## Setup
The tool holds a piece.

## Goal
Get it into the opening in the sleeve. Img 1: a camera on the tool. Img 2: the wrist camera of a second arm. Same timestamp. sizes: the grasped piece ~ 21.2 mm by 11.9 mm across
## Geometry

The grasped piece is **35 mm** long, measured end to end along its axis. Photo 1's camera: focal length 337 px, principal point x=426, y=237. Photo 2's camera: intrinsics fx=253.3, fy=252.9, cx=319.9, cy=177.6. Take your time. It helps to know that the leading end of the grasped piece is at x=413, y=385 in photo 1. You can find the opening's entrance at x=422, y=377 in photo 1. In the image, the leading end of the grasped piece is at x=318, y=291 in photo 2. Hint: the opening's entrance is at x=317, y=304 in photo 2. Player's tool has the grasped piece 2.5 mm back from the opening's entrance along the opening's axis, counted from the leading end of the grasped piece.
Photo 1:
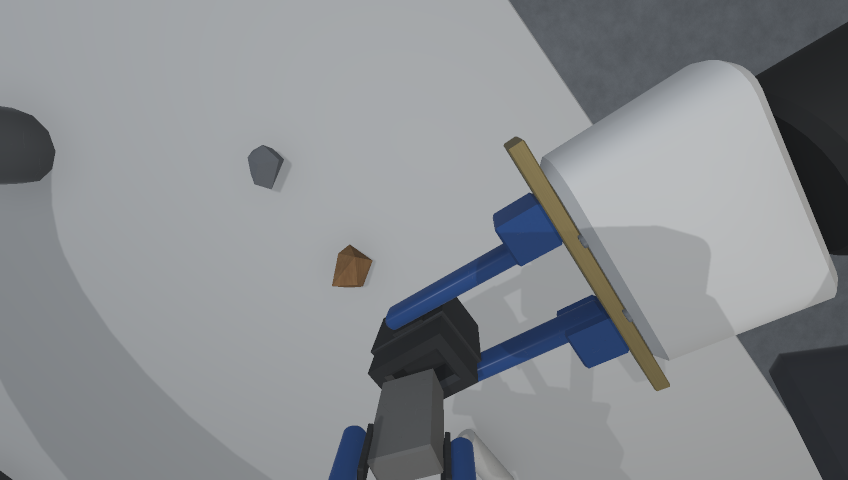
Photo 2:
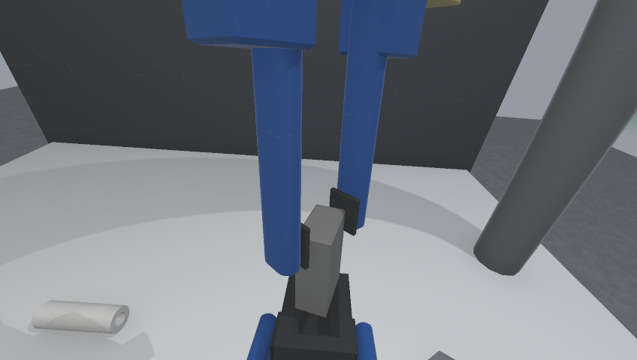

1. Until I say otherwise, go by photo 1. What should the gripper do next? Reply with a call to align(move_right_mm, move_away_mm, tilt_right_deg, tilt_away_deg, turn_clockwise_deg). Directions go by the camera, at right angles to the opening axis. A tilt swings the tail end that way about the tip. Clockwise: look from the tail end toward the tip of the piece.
align(3.0, -2.4, -3, 1, -15)
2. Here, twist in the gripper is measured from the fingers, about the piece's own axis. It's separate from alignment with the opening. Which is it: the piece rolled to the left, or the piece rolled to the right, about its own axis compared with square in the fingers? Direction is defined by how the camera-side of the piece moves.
Left
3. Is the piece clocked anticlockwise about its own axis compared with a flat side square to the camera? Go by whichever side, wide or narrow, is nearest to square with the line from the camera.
Yes
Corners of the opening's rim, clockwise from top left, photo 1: x=390, y=378, x=435, y=354, x=454, y=377, x=409, y=400
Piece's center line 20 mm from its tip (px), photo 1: x=408, y=428
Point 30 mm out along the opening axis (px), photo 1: x=412, y=444
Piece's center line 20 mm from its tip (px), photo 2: x=321, y=253
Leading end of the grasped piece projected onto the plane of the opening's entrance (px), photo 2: x=318, y=296
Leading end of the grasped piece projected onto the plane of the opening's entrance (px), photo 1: x=414, y=381
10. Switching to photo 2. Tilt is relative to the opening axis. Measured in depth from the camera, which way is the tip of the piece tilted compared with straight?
Away from the camera
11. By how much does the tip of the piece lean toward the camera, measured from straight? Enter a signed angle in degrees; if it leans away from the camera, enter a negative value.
-3°
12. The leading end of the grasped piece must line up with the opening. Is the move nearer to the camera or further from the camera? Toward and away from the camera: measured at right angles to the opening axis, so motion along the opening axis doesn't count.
Nearer
